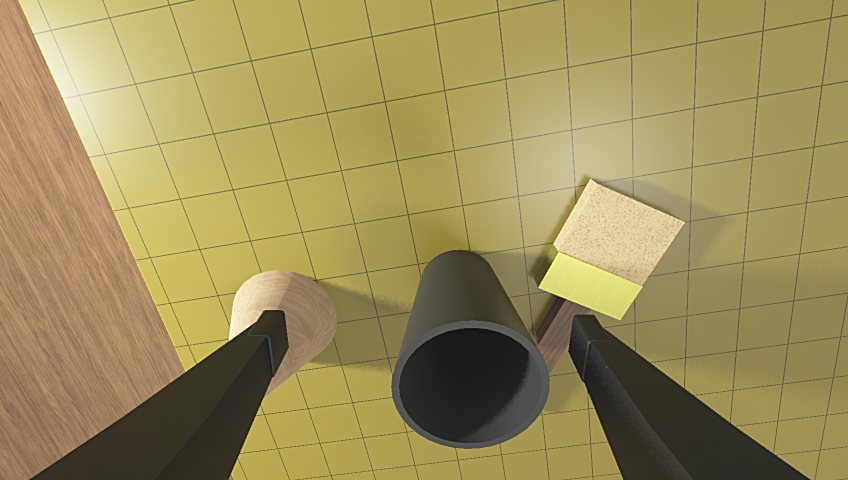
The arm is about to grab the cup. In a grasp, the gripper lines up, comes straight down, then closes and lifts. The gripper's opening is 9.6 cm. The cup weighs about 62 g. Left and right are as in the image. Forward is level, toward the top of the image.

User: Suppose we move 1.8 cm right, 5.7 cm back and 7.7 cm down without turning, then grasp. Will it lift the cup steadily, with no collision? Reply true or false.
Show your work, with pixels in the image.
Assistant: Open fingertips: [374, 341] and [551, 343]
Their height above the table: 5.5 cm
Way in: clear.
The fingers overlap it by 4.6 cm from their tips.
Width at the pads: 6.7 cm
Once gripped, the pads press on it head-on.
Weight: about 62 g
Center of mass: [462, 325], 0.7 cm horizontally from the middle of where it's gripped
The pads can hold that.
Answer: true

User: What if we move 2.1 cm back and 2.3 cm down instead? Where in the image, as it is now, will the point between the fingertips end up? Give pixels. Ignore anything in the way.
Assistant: [428, 345]

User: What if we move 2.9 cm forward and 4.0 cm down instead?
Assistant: [429, 212]

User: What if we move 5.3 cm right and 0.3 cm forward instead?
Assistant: [588, 324]

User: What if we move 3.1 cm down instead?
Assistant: [428, 288]

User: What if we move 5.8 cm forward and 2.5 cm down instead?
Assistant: [429, 147]

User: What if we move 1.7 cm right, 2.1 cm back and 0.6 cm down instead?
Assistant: [473, 371]

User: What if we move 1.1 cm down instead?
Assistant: [428, 314]
